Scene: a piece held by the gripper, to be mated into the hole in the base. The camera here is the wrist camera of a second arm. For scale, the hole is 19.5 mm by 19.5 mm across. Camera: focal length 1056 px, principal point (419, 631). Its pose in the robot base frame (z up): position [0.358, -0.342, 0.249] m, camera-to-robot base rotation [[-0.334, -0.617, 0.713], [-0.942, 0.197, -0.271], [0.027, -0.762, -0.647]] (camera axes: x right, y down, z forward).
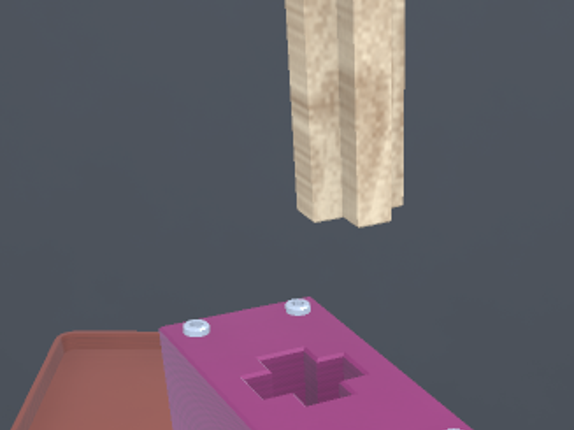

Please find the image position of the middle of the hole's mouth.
(305, 375)
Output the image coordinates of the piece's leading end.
(350, 209)
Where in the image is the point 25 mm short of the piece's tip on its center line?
(346, 45)
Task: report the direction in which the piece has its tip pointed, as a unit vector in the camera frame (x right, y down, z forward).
[-0.02, 0.75, 0.66]
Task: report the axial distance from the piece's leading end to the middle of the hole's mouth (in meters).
0.024 m
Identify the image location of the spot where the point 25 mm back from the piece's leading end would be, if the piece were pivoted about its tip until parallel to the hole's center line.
(348, 44)
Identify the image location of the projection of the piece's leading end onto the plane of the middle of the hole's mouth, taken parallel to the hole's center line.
(352, 339)
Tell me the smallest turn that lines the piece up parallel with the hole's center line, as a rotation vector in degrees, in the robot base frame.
[1, 1, 0]
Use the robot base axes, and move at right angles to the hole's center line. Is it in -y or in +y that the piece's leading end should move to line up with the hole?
+y
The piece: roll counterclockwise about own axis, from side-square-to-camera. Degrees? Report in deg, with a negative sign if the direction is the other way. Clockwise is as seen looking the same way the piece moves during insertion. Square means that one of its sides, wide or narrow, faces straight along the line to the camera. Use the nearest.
27.3
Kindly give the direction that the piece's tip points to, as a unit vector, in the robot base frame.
[0.02, -0.01, -1.00]
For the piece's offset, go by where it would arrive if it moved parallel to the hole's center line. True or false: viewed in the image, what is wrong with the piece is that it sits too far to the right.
True
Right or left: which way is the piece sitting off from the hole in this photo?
right
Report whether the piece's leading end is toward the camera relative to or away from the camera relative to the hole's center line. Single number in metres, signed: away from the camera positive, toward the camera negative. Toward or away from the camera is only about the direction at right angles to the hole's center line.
0.014
